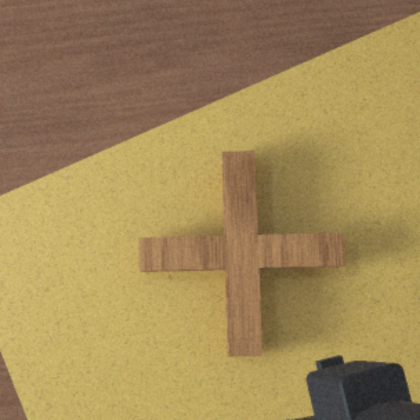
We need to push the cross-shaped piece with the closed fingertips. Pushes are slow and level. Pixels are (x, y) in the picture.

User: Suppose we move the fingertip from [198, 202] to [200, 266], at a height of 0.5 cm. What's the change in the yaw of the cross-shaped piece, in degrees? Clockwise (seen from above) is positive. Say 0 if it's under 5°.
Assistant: -20
